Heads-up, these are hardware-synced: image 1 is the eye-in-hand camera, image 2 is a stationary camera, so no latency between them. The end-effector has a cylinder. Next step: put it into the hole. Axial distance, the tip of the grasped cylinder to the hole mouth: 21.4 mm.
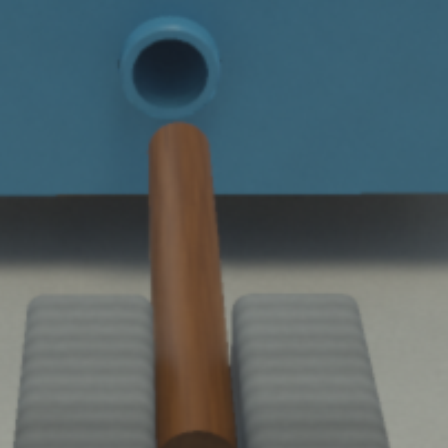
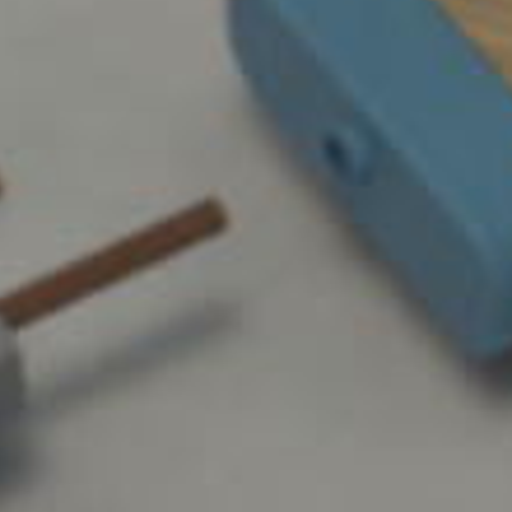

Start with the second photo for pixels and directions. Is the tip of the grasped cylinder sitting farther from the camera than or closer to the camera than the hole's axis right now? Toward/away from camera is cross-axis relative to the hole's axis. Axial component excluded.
closer

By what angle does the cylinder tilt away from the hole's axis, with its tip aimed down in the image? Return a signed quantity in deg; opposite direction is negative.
0
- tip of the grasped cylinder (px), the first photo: (178, 150)
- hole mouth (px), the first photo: (170, 74)
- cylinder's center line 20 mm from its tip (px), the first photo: (184, 249)
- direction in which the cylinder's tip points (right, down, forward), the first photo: [0.01, -0.50, 0.87]
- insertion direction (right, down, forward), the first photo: [0.01, -0.50, 0.87]
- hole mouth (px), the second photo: (338, 158)
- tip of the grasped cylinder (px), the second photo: (219, 213)
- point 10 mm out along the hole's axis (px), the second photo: (282, 185)
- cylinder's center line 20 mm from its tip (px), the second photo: (102, 269)
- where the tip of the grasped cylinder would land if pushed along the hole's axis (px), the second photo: (339, 156)
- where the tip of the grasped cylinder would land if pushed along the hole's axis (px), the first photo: (174, 65)

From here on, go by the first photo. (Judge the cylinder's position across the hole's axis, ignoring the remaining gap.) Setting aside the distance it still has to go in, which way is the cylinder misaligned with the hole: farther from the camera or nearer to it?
Nearer

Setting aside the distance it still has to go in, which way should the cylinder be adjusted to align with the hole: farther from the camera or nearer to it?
Farther
